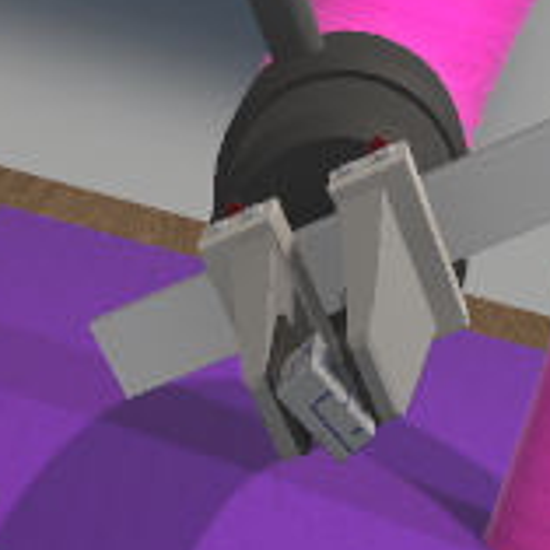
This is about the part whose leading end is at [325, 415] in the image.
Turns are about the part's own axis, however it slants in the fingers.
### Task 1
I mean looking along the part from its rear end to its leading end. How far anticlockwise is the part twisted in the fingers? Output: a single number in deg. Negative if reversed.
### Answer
-18

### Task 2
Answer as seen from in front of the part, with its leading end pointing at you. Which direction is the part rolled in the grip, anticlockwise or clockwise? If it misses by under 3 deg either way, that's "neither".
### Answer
anticlockwise

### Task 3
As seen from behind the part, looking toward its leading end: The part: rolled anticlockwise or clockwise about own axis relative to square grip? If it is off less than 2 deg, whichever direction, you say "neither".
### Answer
clockwise

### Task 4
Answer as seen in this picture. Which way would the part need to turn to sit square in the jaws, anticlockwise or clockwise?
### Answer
clockwise
